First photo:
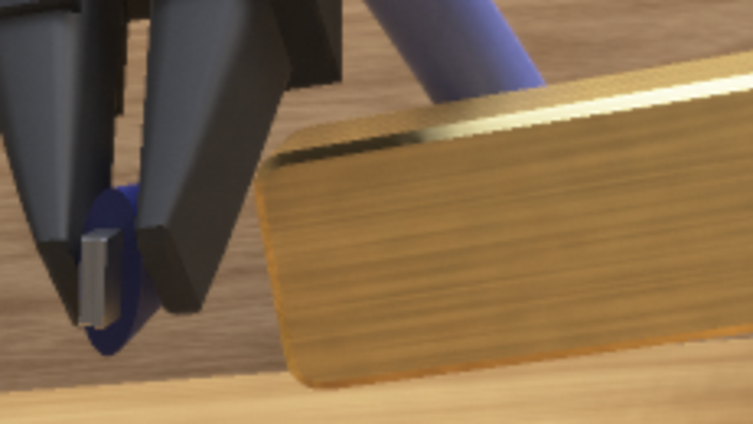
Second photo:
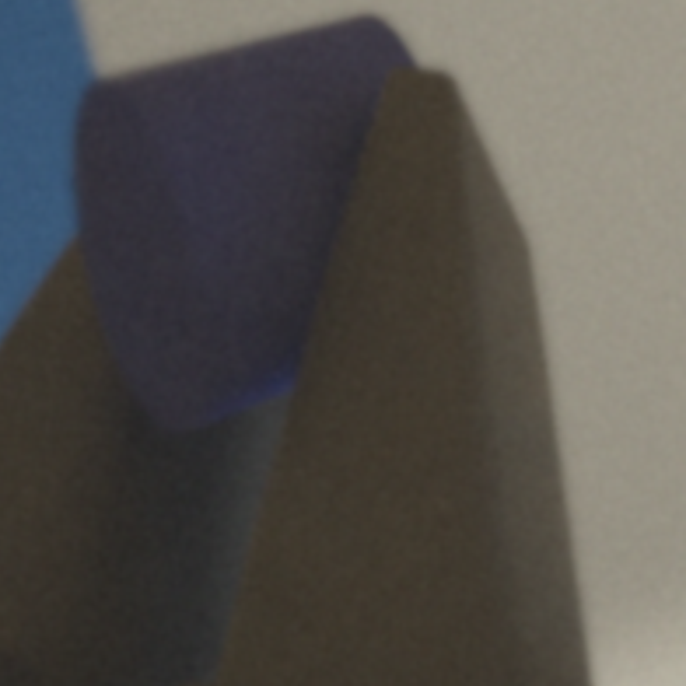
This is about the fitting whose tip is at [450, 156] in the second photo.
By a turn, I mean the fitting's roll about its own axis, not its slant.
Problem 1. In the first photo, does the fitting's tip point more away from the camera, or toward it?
Toward

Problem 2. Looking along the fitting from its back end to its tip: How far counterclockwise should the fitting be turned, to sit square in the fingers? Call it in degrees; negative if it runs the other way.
-11

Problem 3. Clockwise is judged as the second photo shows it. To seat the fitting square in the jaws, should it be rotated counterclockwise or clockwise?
Clockwise

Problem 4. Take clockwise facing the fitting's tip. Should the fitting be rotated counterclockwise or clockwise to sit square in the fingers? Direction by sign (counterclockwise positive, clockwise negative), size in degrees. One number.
11

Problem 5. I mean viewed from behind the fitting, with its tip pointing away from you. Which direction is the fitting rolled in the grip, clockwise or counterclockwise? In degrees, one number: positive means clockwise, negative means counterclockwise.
-11
